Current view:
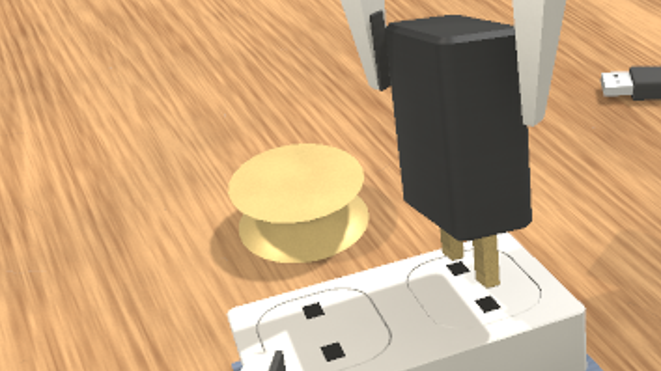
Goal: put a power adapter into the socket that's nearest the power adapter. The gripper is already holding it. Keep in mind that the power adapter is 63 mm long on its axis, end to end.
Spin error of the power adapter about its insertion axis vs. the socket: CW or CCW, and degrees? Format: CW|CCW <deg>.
CCW 3
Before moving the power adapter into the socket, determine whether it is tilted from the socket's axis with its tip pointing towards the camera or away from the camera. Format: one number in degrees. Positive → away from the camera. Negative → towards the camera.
-7
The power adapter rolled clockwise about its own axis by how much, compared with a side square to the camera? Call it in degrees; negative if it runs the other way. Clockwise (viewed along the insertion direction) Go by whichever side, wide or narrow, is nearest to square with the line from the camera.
-23
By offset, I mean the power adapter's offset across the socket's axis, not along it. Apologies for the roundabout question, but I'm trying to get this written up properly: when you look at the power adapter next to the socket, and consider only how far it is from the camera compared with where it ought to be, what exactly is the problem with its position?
It's too close to the camera
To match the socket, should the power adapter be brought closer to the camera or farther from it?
Farther
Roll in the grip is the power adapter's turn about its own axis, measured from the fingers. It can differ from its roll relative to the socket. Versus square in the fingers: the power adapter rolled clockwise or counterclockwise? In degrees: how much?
clockwise, 30 degrees
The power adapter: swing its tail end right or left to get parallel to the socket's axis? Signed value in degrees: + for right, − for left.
-2
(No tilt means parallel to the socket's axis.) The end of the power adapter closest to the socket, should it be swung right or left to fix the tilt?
It should be swung right.
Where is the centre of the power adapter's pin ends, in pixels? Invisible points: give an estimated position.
(469, 269)
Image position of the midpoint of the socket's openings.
(472, 285)
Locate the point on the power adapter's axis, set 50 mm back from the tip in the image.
(454, 80)
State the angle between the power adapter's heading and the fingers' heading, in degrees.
11 degrees
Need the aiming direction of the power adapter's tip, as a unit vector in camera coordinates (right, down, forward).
[0.07, 0.90, 0.42]
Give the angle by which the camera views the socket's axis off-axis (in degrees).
59 degrees
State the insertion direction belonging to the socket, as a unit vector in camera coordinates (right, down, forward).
[0.09, 0.84, 0.53]
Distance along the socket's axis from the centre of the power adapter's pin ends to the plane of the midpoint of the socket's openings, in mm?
9.2 mm
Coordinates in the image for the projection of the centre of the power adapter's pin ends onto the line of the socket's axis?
(469, 257)
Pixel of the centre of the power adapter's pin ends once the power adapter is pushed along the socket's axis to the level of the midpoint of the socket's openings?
(473, 298)
